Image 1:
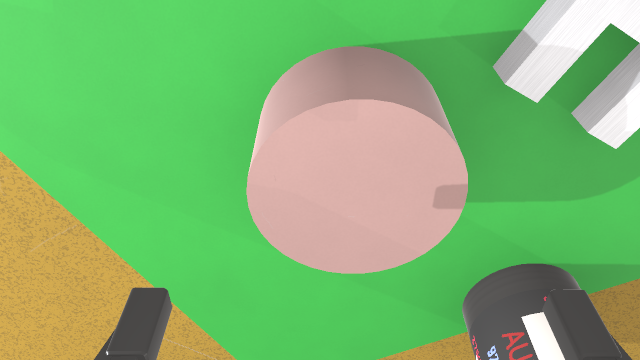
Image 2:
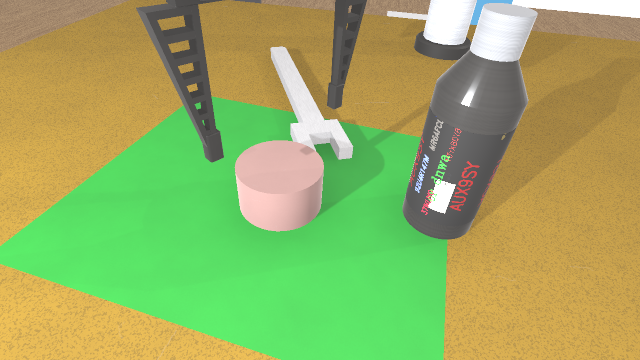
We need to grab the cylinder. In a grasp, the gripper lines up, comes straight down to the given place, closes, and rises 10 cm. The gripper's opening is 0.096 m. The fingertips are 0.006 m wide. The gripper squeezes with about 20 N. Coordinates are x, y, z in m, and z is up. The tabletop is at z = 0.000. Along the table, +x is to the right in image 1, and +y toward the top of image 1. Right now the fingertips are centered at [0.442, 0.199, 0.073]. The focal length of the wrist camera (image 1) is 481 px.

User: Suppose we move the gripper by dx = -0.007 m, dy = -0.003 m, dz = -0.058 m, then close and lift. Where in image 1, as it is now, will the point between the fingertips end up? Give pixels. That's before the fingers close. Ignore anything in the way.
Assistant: [328, 175]

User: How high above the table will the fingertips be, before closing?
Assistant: 0.015 m

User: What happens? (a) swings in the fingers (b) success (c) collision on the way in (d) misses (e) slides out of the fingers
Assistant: b

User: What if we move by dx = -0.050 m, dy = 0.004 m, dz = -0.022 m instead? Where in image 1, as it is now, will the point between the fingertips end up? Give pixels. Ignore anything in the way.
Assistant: [178, 229]

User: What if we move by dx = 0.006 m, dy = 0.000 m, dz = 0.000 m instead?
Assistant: [380, 298]

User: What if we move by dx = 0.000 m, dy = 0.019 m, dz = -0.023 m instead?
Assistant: [356, 184]
